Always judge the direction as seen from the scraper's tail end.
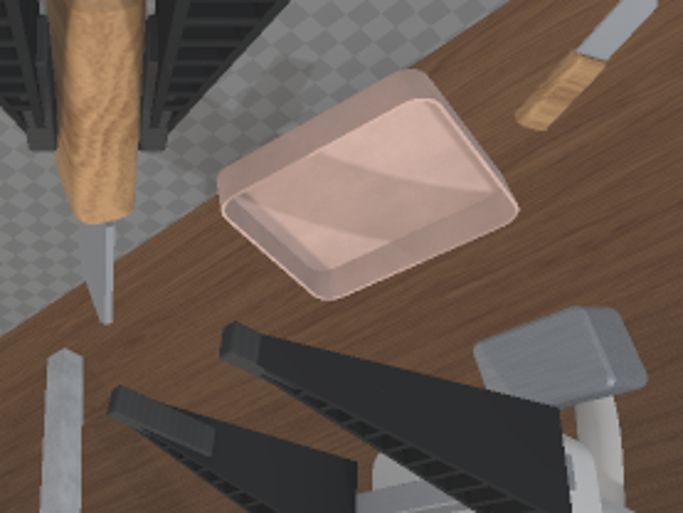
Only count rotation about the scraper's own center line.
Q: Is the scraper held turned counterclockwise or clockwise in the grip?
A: Counterclockwise

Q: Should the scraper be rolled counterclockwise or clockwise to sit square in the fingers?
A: Clockwise
